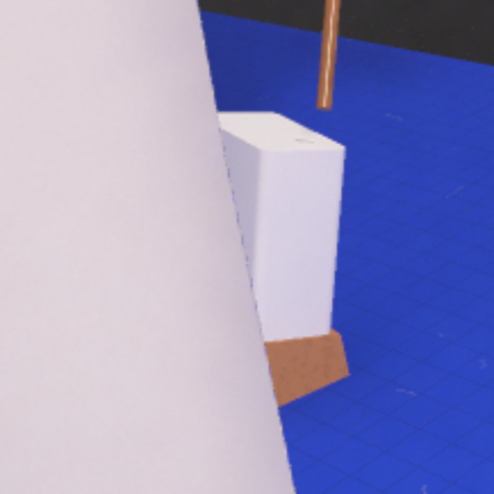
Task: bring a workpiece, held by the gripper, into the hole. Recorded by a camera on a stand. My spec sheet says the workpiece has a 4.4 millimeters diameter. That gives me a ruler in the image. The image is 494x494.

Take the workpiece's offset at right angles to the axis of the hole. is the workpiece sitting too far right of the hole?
yes

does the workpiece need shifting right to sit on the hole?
no

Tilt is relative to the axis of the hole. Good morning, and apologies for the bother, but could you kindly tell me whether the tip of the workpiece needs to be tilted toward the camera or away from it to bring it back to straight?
Away
